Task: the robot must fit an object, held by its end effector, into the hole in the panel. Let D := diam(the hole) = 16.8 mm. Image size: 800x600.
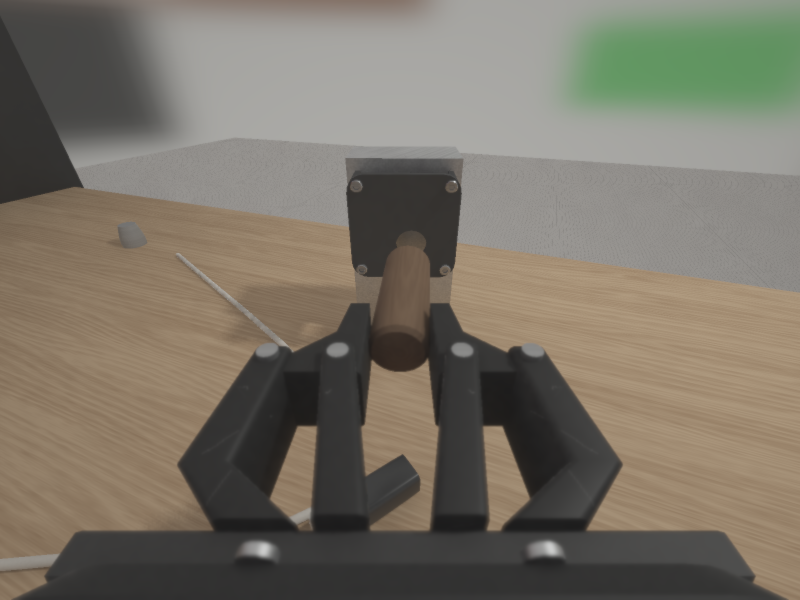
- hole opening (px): [411, 245]
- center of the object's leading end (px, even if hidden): [408, 264]
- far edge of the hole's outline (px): [411, 259]
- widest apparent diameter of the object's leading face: 37 px
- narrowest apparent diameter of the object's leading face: 33 px
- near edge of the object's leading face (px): [407, 247]
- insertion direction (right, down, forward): [0.02, -0.54, 0.84]
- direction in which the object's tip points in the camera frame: [0.07, -0.55, 0.83]
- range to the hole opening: 19.2 cm
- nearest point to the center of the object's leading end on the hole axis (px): [412, 304]
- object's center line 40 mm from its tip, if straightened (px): [408, 330]
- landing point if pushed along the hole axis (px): [407, 212]
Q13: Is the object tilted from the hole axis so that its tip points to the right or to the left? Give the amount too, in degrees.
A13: right, 3°
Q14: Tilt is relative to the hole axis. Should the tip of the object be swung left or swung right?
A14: It should be swung left.
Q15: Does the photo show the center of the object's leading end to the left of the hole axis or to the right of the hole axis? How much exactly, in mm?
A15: left, 2 mm
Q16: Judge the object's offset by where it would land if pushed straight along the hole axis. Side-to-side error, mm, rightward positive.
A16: -2 mm
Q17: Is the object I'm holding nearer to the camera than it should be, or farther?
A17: It's nearer than it should be.
